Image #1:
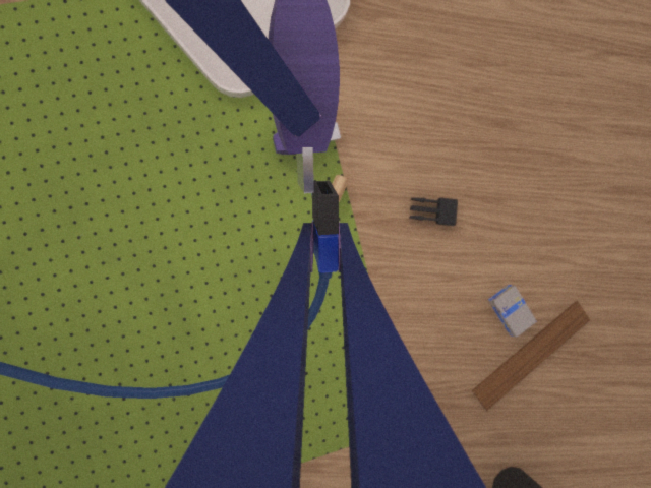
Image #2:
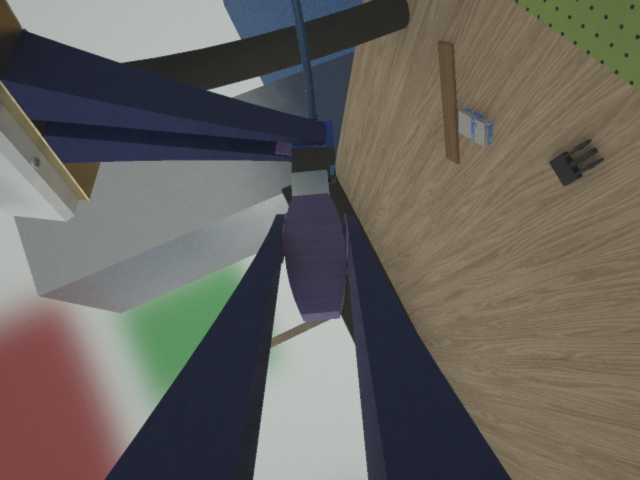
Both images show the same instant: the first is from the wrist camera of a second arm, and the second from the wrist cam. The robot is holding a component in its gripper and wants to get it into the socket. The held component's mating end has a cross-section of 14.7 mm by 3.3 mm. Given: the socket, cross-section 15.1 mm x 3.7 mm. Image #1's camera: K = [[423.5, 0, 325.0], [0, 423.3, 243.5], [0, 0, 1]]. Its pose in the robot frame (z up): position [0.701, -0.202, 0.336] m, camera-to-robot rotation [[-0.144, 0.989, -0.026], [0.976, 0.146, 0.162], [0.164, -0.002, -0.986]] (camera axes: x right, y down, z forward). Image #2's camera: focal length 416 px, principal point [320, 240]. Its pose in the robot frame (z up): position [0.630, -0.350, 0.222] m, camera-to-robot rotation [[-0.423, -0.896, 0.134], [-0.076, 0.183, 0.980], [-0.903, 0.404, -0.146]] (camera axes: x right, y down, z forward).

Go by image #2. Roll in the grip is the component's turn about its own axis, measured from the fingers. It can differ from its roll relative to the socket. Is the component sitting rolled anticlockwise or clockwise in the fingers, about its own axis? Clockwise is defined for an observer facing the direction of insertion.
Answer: Anticlockwise

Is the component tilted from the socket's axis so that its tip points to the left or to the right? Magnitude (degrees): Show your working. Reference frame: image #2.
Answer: Tip at [309, 173]
50 mm back along its center line: [318, 292]
If it were straight, that would be at [311, 292]
The difference has a component of 7.2 px to the right
At about 2.77 px/mm, that's 7.2 / 2.77 = 2.6 mm
Its back end leans asin(2.6 / 50) = 3° that way, so its tip points to the left
So: Left, 3°

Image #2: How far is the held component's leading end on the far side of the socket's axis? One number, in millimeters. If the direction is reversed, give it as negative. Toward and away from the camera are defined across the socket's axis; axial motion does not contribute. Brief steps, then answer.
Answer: Image #2: tip at [309, 173], socket at [313, 180]
Image #1: tip at [305, 188], socket at [324, 187]
Let g be the gap along the axis, d the offset away from image #2's camera, and s the offset to the right in image #2
s ≈ -1.9 mm
In image #2 it looks -2.9 mm out along the axis: 0.86 g + 0.51 d = -2.9
In image #1 it looks -6.5 mm across the axis (right is positive): 0.99 d - 0.15 s = -6.5
Solving: g = 0.7 mm, d = -6.9 mm
So: -6.9

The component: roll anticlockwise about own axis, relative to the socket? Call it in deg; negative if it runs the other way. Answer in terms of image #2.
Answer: +4

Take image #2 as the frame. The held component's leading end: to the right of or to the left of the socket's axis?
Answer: Left

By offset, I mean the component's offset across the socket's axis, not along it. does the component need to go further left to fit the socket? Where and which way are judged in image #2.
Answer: no
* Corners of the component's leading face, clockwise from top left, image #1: [298, 184], [306, 183], [313, 192], [304, 193]
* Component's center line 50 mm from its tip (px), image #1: [299, 26]
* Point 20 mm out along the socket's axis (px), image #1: [323, 129]
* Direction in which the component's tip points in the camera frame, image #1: [0.02, 0.93, 0.36]
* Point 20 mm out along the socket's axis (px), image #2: [314, 223]
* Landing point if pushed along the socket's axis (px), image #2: [309, 171]
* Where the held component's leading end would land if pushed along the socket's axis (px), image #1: [305, 190]
